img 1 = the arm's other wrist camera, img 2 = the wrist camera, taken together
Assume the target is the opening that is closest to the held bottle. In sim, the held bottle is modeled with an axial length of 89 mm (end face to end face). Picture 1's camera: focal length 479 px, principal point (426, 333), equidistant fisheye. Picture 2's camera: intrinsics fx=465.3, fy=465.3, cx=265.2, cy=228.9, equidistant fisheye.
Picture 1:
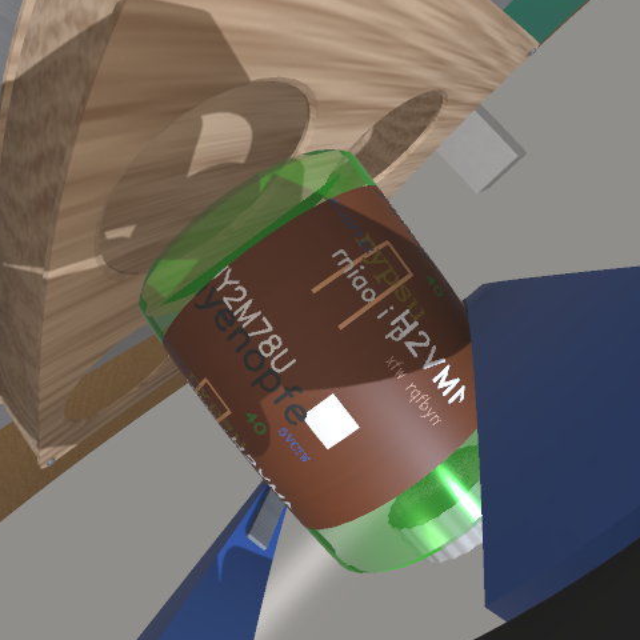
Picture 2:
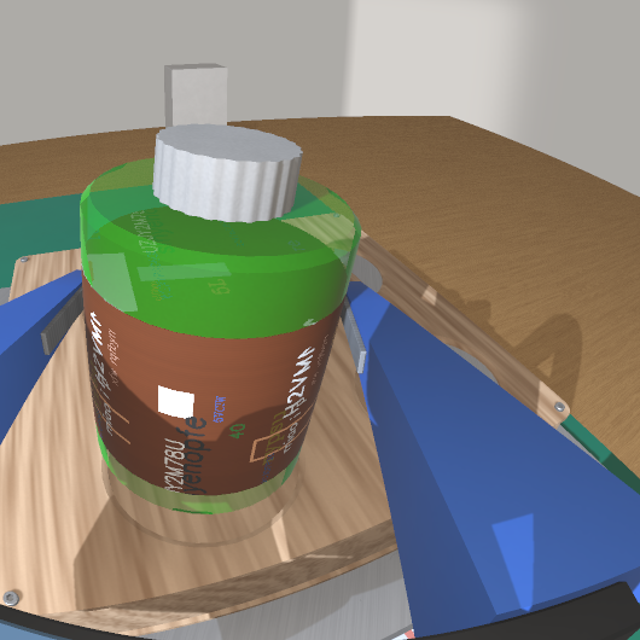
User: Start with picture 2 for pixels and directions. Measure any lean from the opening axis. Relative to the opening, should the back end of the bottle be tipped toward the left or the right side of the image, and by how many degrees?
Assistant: Toward the left side, 7 degrees
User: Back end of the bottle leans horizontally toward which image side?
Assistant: Right
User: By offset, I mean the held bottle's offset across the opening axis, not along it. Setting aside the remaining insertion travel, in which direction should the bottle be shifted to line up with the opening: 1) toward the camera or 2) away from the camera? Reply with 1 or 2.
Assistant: 2
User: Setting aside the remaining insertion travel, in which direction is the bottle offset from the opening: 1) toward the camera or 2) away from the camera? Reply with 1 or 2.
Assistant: 1
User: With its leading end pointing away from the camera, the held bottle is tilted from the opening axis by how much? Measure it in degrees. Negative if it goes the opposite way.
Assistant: -1
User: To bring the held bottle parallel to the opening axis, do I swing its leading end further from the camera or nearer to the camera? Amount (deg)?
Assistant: 1° further
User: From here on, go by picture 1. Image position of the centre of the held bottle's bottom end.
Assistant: (245, 230)
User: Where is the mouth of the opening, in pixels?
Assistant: (212, 188)
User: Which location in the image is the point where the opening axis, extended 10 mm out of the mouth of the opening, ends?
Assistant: (235, 215)
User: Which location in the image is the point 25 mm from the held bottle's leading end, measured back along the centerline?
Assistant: (306, 315)
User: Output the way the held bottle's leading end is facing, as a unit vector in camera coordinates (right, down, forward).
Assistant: [-0.59, -0.80, -0.12]
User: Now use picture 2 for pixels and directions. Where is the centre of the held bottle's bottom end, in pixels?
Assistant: (199, 432)
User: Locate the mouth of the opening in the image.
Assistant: (202, 457)
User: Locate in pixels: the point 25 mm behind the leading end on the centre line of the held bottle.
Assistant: (204, 374)
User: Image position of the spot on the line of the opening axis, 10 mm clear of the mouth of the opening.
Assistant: (200, 439)
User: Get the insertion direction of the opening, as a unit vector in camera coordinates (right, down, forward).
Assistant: [-0.03, 0.90, 0.44]
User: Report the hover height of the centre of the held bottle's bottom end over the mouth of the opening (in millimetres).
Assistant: 15.1
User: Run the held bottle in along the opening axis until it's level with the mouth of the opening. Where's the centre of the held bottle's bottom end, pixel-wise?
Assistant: (202, 460)
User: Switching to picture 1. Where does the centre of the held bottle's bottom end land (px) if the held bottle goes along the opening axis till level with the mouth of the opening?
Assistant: (209, 187)
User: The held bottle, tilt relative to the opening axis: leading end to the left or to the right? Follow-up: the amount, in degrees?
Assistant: 5° right
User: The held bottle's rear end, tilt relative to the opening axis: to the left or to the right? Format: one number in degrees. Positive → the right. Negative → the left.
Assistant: -5
